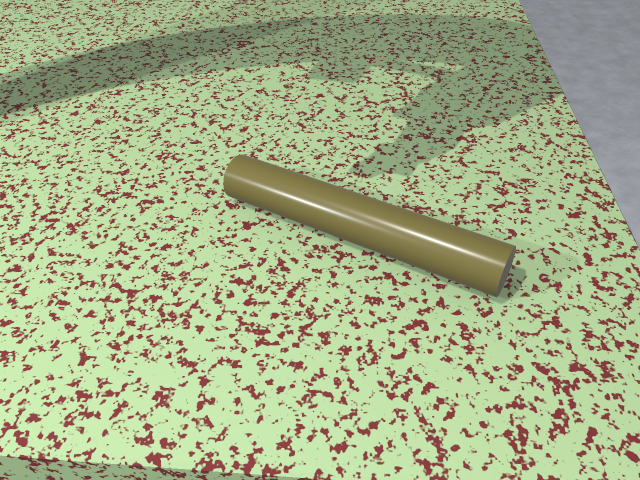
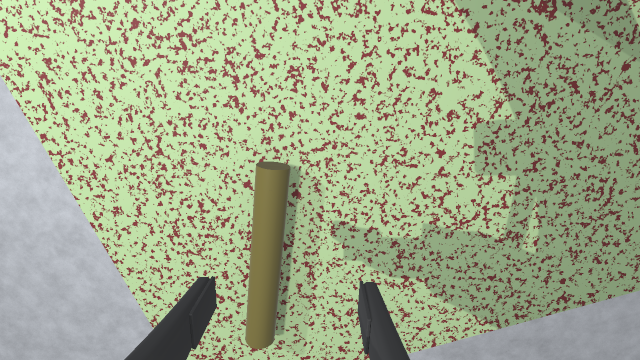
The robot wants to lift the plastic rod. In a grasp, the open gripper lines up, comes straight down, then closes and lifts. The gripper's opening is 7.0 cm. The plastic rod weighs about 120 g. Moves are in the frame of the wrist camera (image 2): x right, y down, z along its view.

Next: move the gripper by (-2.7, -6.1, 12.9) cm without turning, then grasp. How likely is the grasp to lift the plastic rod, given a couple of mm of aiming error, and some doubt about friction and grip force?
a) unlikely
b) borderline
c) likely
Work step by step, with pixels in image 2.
Open fingertips: (234, 173) and (310, 175)
Their height above the table: 0.8 cm
Way in: clear.
The fingers overlap it by 2.2 cm from their tips.
Width at the pads: 3.1 cm
Once gripped, the pads press on it head-on.
Weight: about 120 g
Center of mass: (266, 258), 8.2 cm horizontally from the middle of where it's gripped
The pads can hold that.
Answer: c
